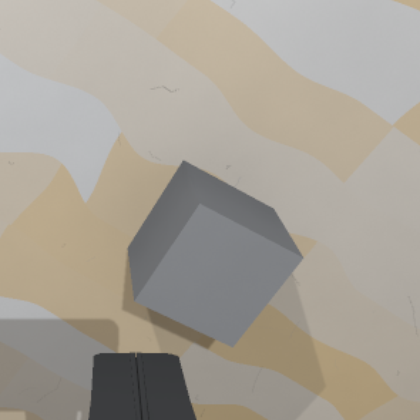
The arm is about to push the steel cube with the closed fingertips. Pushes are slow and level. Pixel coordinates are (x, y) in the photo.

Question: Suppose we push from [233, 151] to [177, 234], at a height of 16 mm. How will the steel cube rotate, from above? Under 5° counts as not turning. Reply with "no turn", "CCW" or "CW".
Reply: CCW
